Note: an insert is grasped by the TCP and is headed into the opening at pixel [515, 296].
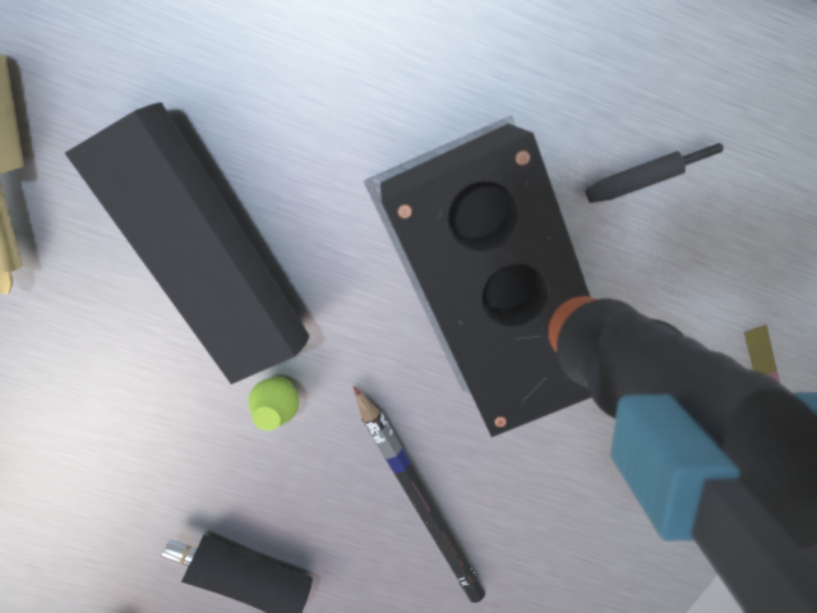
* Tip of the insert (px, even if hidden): (581, 329)
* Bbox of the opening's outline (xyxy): [482, 264, 548, 326]
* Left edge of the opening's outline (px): (482, 296)
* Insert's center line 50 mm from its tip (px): (668, 391)
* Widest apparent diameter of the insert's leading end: 65 px
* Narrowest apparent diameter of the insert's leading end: 60 px
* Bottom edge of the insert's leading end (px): (579, 360)
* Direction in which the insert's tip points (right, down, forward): [-0.04, -0.20, 0.98]
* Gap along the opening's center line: 29 mm
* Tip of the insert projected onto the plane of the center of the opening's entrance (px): (551, 292)

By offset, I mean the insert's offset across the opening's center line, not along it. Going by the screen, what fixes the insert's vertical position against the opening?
Bring it lower

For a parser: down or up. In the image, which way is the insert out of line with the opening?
up

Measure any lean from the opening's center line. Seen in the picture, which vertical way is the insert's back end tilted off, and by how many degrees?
Up, 10°

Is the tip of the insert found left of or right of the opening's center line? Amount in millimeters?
Right, 12 mm

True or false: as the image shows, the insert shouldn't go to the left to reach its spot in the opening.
False
